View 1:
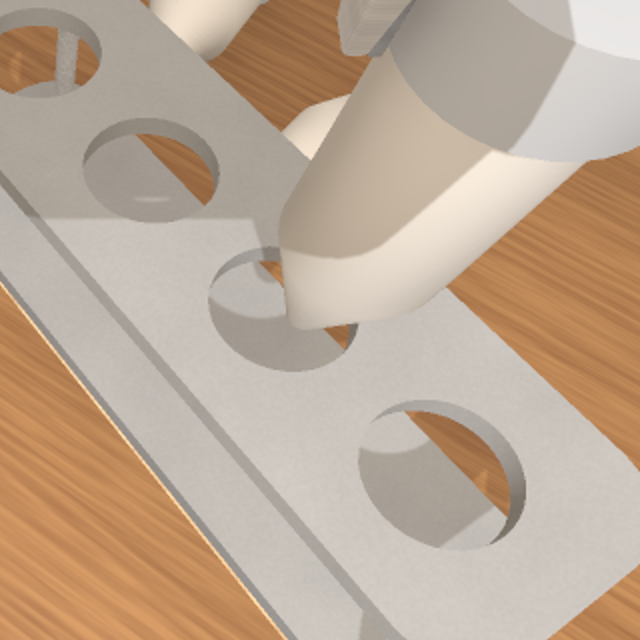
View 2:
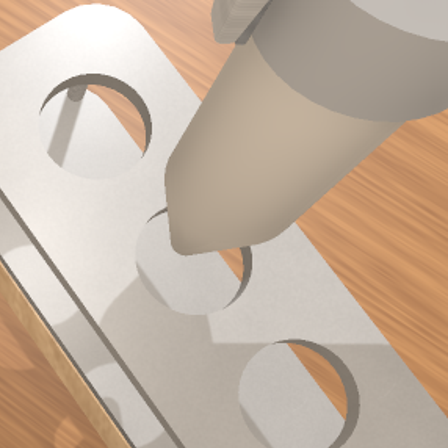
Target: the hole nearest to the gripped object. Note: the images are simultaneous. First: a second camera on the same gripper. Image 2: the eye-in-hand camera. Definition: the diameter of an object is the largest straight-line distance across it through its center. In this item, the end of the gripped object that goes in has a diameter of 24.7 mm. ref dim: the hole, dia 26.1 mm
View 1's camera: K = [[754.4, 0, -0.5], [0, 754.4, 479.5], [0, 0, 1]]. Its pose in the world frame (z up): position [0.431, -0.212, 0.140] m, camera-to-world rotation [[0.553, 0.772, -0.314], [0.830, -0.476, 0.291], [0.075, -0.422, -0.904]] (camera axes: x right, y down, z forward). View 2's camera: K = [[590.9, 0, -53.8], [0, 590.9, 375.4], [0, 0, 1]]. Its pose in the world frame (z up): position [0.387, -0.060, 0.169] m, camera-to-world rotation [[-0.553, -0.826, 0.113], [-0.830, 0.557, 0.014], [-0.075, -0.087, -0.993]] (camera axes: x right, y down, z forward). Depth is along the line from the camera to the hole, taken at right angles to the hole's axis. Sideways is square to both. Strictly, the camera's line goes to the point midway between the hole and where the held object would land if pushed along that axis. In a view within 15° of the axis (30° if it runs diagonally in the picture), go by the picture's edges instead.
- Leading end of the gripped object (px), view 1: [304, 313]
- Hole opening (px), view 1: [283, 306]
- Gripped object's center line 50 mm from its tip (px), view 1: [486, 93]
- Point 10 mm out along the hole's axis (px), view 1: [304, 270]
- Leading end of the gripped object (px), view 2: [184, 242]
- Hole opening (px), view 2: [193, 257]
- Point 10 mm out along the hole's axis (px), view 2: [214, 241]
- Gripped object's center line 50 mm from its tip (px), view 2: [326, 69]
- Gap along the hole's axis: 1.9 mm
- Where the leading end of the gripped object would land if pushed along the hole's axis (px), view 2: [181, 245]
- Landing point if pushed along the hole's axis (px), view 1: [300, 319]

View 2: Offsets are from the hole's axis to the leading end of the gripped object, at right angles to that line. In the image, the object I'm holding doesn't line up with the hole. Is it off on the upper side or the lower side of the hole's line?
upper

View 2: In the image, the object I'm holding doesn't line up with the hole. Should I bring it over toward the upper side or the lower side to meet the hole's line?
lower

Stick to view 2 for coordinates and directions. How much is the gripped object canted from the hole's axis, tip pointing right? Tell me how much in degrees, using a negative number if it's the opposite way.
0

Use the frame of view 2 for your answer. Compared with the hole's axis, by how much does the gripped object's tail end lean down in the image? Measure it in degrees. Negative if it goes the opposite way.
-7

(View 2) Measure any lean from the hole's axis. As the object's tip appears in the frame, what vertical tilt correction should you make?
Tip tilted up
